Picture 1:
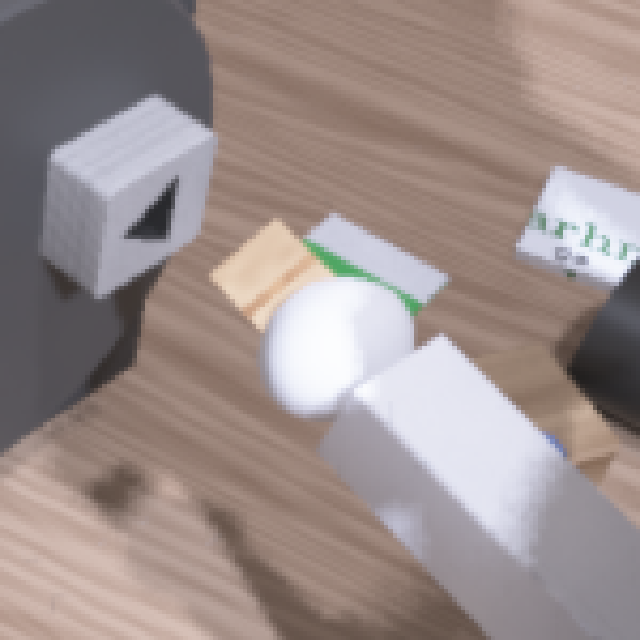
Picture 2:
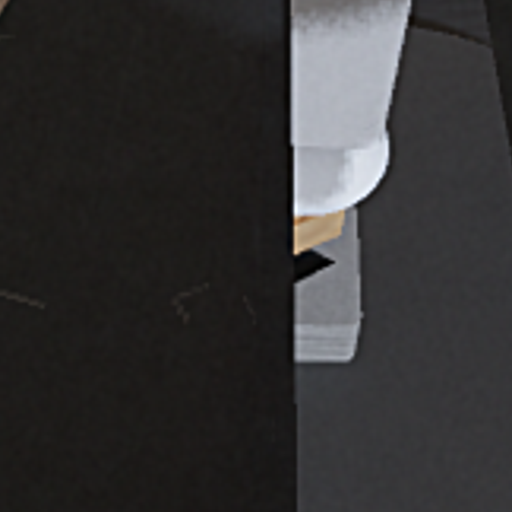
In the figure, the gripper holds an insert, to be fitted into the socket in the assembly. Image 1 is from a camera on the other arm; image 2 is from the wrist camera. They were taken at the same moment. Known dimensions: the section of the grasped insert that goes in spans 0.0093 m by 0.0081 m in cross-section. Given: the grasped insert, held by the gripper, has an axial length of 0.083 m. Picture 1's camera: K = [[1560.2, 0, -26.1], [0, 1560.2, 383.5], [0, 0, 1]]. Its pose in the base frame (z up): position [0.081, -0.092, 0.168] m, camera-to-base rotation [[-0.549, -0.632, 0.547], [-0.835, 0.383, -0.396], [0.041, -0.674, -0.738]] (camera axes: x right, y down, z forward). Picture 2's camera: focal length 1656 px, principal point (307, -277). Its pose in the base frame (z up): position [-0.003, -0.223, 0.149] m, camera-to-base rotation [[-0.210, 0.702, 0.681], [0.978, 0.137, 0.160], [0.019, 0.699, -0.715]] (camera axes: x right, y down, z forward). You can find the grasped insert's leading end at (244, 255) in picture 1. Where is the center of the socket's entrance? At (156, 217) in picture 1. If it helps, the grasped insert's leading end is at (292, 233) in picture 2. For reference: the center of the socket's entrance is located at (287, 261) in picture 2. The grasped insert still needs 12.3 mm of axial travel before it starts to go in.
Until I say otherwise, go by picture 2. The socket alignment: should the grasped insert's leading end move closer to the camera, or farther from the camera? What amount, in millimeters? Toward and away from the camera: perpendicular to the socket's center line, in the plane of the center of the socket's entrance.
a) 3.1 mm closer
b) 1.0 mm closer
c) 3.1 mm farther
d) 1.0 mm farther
c
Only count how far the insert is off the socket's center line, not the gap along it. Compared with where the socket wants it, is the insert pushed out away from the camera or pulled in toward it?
Pulled in
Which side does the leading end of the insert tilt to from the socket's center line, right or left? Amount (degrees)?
2 deg left
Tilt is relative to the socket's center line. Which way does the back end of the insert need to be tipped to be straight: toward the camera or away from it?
The back end needs to be tipped toward the camera.
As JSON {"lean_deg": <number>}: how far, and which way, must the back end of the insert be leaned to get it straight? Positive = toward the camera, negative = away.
{"lean_deg": 11}
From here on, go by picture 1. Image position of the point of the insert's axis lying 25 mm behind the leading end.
(409, 425)
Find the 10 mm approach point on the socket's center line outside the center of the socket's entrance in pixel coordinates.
(222, 265)
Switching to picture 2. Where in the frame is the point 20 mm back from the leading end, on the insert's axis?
(314, 107)
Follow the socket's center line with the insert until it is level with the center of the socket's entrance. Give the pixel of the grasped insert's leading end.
(286, 286)
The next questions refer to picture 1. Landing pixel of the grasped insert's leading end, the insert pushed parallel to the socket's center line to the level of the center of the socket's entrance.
(160, 195)
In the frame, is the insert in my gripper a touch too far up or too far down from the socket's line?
up
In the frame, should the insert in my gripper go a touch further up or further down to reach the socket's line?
down
